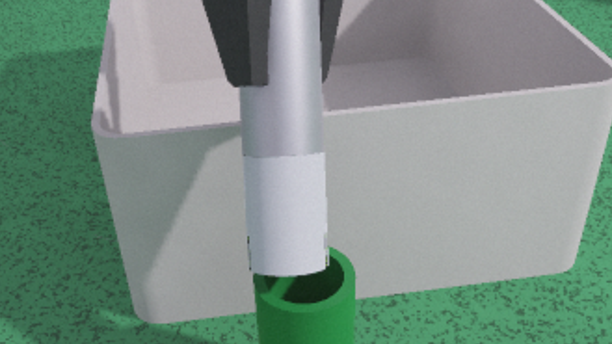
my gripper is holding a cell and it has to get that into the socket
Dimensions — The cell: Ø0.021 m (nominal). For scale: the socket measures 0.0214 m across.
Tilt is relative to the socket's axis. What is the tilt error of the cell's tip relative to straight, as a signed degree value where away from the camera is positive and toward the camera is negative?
-28.1°

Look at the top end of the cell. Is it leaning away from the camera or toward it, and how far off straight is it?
Away from the camera, 28.1 degrees

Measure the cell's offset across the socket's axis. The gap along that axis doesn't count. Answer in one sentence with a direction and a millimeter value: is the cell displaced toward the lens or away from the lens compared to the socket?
It is displaced 1.8 mm toward the lens.

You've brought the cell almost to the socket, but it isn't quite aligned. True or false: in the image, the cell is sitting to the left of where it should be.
True
